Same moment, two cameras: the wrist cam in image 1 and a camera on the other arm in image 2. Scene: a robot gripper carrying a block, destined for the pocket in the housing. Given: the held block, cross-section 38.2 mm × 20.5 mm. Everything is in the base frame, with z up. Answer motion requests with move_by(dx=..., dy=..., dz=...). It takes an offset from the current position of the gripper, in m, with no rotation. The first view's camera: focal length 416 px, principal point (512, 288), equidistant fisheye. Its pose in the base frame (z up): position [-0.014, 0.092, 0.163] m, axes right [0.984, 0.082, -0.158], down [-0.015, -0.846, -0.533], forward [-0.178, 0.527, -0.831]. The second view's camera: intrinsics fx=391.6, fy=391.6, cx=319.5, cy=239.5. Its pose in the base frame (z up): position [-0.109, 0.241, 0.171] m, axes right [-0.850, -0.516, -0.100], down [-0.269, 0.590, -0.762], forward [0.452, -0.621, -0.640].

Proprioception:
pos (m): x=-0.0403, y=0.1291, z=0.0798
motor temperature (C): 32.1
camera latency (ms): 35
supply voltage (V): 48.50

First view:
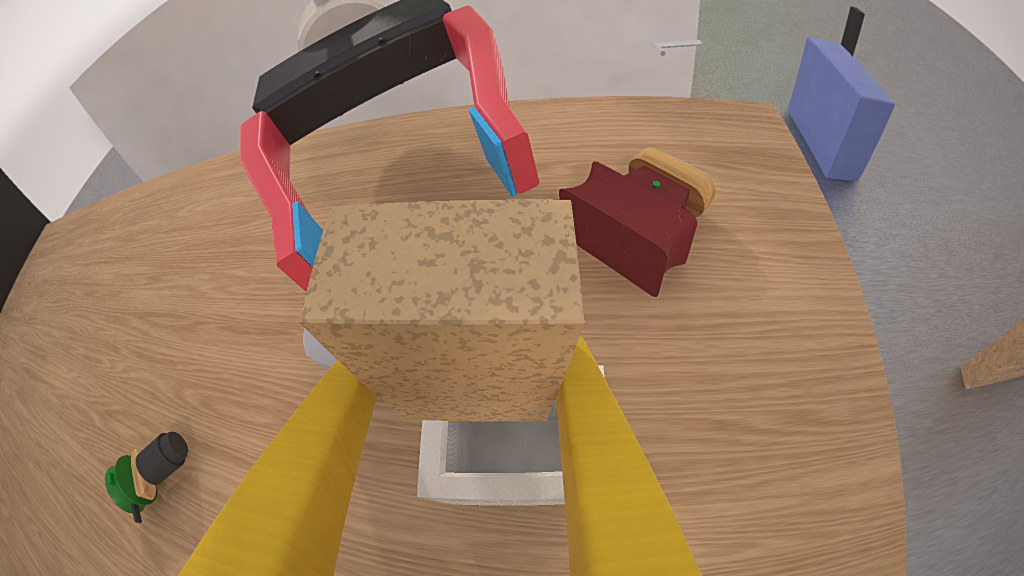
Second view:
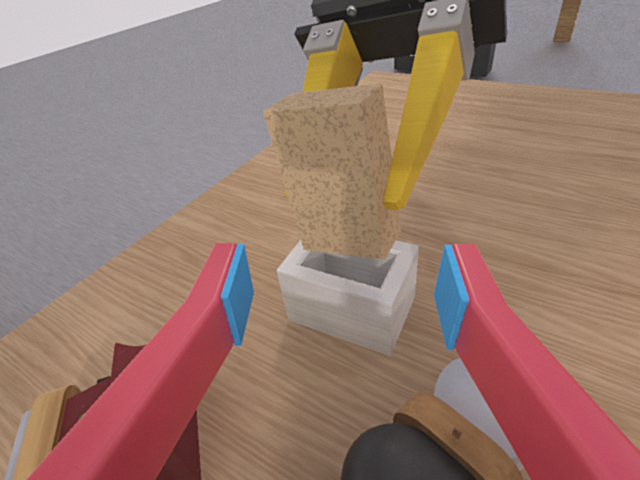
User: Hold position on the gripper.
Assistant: move_by(dx=0.0000, dy=0.0000, dz=0.0000)

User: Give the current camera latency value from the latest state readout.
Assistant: 35 ms

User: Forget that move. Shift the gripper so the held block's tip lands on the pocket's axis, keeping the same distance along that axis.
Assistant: move_by(dx=0.0076, dy=-0.0086, dz=0.0000)
